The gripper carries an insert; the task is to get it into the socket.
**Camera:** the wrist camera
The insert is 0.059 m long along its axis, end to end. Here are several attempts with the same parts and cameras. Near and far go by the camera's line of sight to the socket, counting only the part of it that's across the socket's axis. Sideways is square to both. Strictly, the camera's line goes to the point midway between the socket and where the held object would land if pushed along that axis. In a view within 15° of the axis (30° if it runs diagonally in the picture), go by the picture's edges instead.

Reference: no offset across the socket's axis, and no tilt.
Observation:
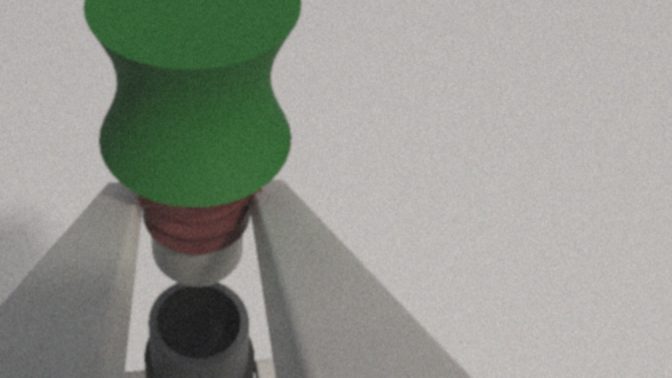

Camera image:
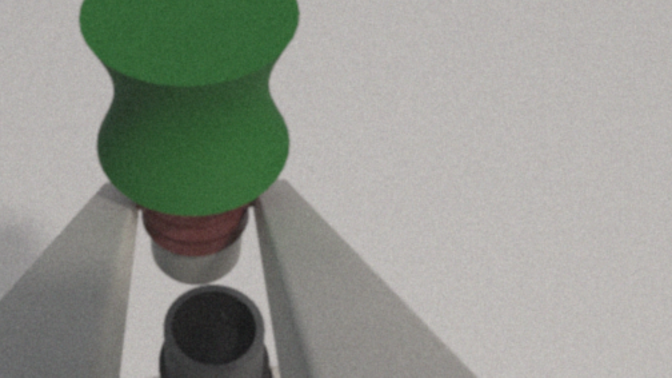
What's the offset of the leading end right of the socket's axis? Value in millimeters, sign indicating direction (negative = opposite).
-3.4
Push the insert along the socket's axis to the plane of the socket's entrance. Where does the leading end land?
[197, 318]
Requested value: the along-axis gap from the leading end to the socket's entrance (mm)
22.9 mm

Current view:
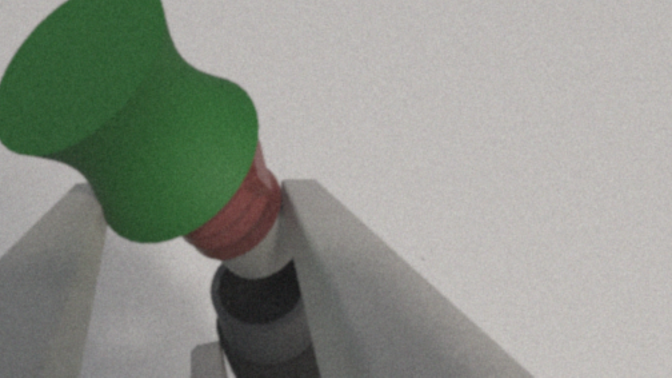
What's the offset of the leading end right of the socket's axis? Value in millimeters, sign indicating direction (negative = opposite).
3.4
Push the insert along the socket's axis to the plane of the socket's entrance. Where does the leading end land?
[277, 286]
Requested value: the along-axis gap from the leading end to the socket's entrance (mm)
16.7 mm

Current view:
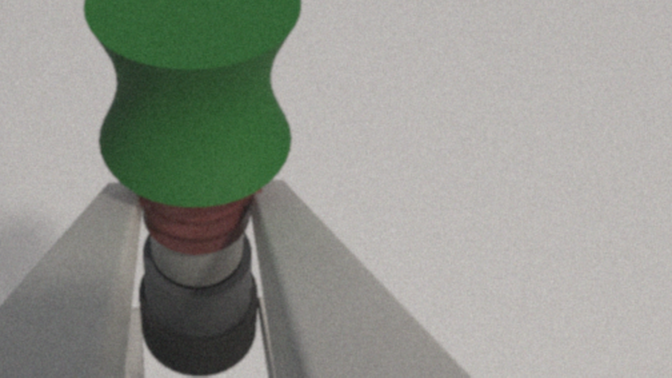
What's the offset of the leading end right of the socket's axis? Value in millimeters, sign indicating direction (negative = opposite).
0.0
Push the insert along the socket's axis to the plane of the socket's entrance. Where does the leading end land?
[197, 251]
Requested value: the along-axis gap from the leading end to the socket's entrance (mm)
0.2 mm

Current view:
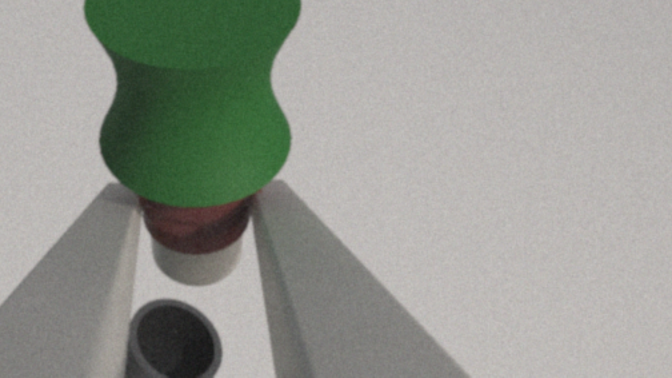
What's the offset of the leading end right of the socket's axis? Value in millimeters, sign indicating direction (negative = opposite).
-5.3
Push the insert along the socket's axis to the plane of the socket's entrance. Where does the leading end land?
[151, 333]
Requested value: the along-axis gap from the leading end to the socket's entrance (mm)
29.0 mm
